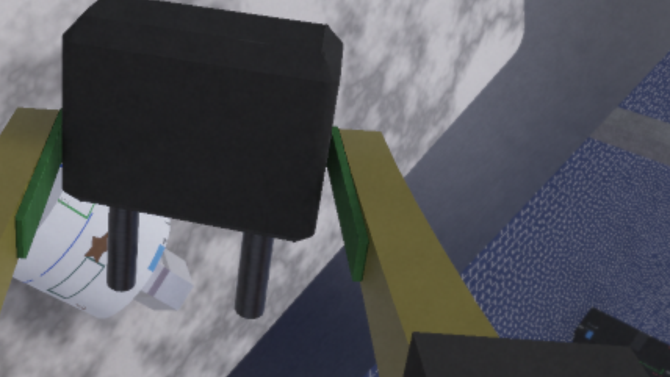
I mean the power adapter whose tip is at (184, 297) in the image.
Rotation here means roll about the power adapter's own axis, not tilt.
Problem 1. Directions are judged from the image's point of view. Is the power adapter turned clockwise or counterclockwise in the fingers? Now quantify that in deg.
Clockwise, 10°
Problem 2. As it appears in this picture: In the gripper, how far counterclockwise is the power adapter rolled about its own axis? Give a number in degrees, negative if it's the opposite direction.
-10
